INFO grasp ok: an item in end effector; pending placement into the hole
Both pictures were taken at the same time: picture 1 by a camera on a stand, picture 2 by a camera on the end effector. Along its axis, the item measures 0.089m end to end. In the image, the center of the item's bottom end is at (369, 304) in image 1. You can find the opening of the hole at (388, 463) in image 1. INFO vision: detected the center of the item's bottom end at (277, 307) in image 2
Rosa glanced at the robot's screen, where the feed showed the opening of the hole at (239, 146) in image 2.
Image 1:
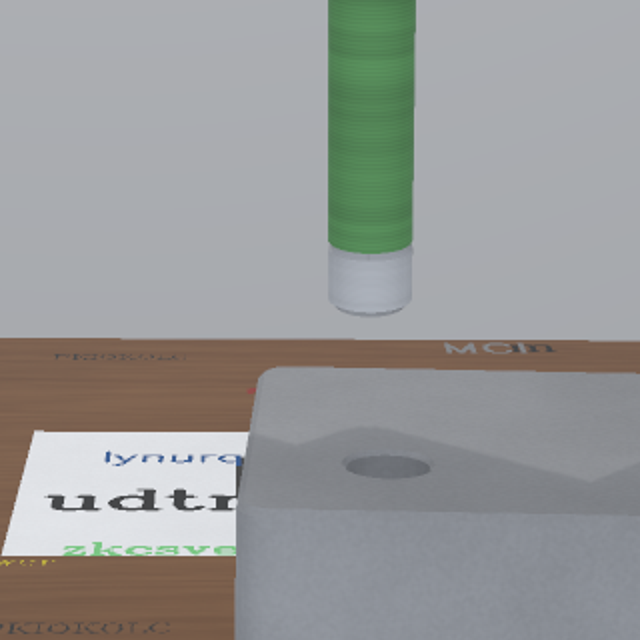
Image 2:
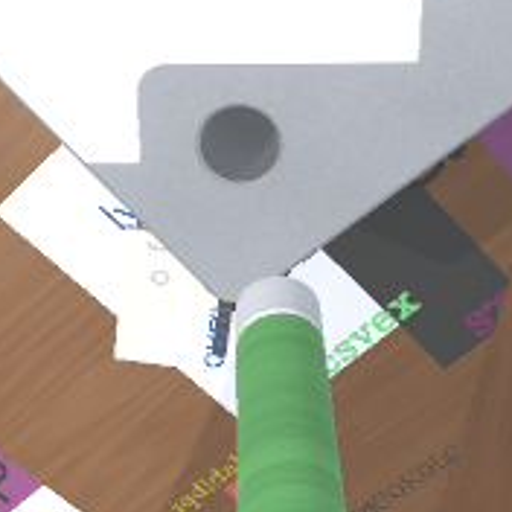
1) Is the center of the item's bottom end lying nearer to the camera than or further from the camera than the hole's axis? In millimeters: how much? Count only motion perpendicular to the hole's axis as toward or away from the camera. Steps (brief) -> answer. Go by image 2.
Image 2: leading end at (277, 307), hole at (239, 146)
Image 1: leading end at (369, 304), hole at (388, 463)
Let g be the gap along the axis, d the offset away from image 2's camera, and s the offset to the right in image 2
s ≈ 7.3 mm
In image 2 it looks 19.4 mm out along the axis: 0.36 g + 0.93 d - 0.06 s = 19.4
In image 1 it looks 20.4 mm out along the axis: 0.95 g - 0.22 d - 0.22 s = 20.4
Solving: g = 25.8 mm, d = 11.3 mm
Final answer: 11.3 mm further

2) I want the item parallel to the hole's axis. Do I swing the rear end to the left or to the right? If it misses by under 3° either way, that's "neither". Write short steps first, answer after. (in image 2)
Leading end at (277, 307)
30 mm back along its center line: (288, 470)
If it were straight, that would be at (270, 449)
The difference has a component of 21.2 px to the right
At about 9.51 px/mm, that's 21.2 / 9.51 = 2.2 mm
Its rear end leans asin(2.2 / 30) = 4° that way, so its leading end points to the left
Final answer: left

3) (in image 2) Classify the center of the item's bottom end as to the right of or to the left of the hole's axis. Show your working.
Leading end at (277, 307), hole at (239, 146)
Gap along the axis ≈ 25.7 mm
Pushed straight in, it lands at (281, 222)
Its miss has a component of 49.4 px to the right
Scale that way ≈ 6.79 px/mm
Offset = 49.4 / 6.79 = 7.3 mm
Final answer: right

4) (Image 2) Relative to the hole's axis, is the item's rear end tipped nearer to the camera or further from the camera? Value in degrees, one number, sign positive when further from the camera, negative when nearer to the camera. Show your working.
Leading end at (277, 307)
30 mm back along its center line: (288, 470)
If it were straight, that would be at (270, 449)
The difference has a component of 20.8 px further from the camera
At about 7.59 px/mm, that's 20.8 / 7.59 = 2.7 mm
Its rear end leans asin(2.7 / 30) = 5° that way, so its leading end points nearer to the camera
Final answer: 5

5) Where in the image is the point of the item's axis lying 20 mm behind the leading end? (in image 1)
(370, 157)

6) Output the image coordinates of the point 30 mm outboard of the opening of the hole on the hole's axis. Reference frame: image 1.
(393, 250)

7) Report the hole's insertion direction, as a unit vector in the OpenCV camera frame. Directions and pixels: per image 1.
[-0.02, 0.98, 0.19]

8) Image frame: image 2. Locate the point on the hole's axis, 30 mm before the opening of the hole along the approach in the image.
(225, 236)

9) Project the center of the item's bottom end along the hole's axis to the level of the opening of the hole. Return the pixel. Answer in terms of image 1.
(365, 494)

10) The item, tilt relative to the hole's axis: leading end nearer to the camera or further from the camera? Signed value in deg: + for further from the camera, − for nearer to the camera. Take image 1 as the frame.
7

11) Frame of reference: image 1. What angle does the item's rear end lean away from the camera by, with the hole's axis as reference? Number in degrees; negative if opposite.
-7

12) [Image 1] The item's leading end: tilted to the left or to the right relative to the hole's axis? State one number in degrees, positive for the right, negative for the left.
1
